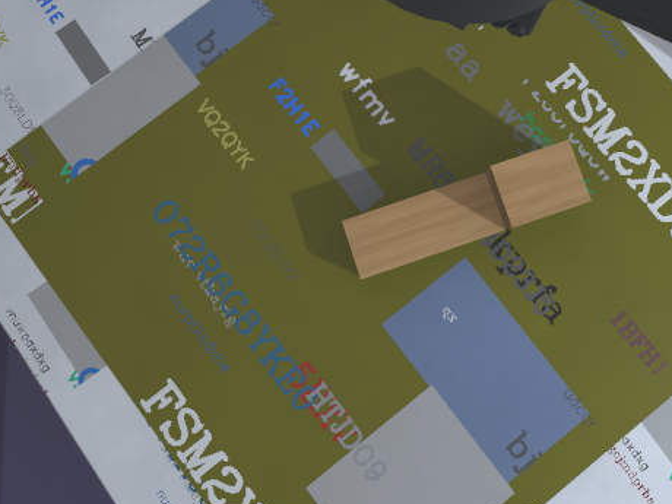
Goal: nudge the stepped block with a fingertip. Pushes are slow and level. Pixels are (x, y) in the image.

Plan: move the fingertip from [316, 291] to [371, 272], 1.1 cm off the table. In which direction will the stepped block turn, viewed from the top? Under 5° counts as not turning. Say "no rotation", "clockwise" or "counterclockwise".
no rotation
